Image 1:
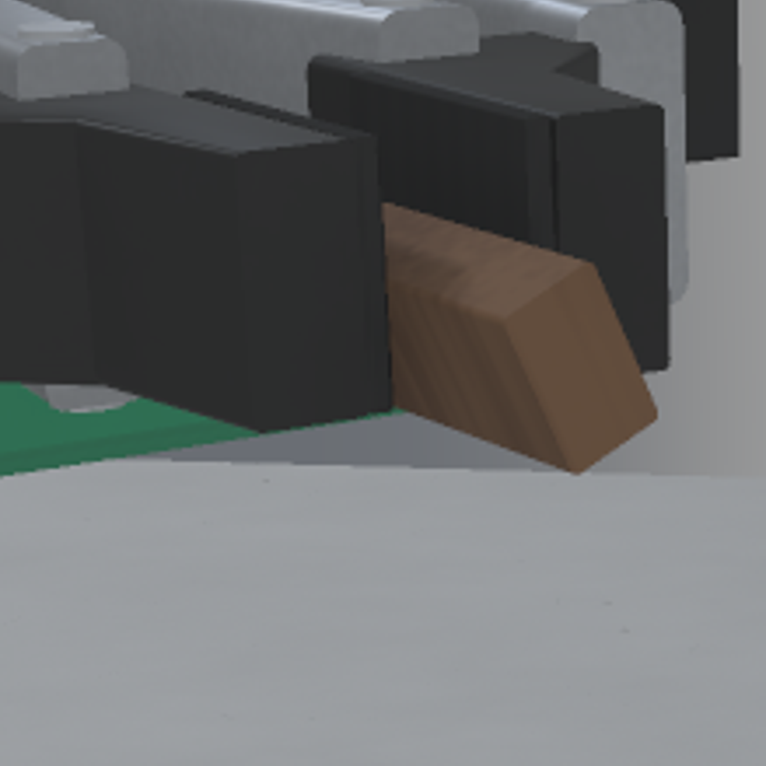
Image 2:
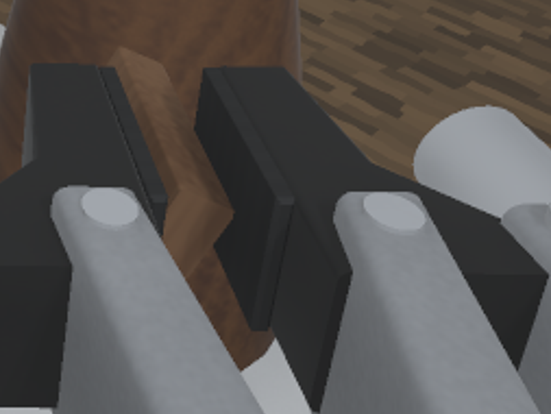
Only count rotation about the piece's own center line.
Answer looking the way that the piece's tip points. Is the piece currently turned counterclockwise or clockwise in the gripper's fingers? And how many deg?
Clockwise, 24°
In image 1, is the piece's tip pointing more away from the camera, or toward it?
Toward
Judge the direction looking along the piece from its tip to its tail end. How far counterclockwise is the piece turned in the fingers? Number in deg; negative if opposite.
24
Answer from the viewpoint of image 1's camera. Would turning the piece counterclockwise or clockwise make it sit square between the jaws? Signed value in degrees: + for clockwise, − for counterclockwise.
24
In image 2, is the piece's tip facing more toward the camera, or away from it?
Away
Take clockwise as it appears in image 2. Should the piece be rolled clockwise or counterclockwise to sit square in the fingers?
Counterclockwise
